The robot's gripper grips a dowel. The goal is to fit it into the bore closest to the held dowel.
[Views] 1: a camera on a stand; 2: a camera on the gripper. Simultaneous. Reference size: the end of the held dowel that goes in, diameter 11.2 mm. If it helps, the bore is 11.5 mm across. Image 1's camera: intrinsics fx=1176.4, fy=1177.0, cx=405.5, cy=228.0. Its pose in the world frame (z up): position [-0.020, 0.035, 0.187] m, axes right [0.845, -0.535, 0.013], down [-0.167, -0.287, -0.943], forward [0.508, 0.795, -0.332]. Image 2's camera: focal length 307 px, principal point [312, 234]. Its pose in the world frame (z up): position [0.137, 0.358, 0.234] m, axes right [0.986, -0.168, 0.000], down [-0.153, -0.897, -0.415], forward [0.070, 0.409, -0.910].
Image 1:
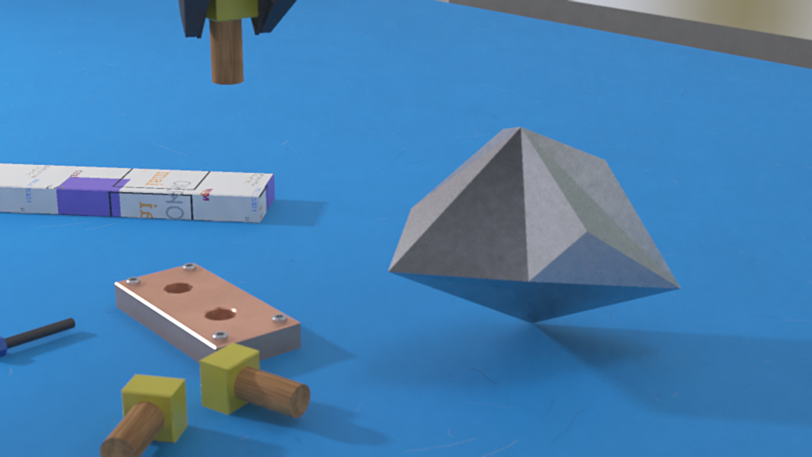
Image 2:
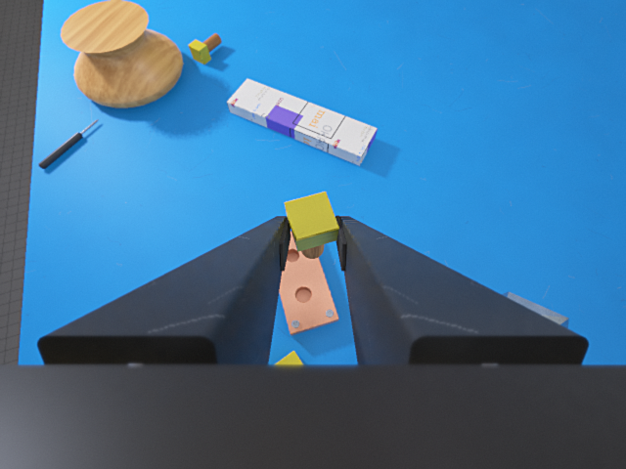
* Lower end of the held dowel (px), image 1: [227, 81]
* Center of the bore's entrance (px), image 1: [220, 313]
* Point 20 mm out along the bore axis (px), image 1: [218, 263]
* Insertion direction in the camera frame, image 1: [-0.01, 0.94, 0.33]
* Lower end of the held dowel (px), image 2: [312, 247]
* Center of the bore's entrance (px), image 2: [303, 294]
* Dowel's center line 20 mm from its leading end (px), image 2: [311, 231]
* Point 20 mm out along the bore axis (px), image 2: [302, 287]
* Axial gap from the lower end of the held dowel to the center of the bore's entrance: 87.2 mm
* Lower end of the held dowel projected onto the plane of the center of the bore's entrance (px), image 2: [312, 292]
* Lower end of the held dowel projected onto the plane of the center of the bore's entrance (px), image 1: [236, 309]
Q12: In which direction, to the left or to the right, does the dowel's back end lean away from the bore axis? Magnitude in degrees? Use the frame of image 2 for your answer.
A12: Left, 0.4°
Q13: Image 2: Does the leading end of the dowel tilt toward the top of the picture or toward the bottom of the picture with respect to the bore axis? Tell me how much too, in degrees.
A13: Up, 1.7°
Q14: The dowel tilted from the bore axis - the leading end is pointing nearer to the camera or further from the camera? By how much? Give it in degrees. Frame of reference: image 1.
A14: Further, 1.7°
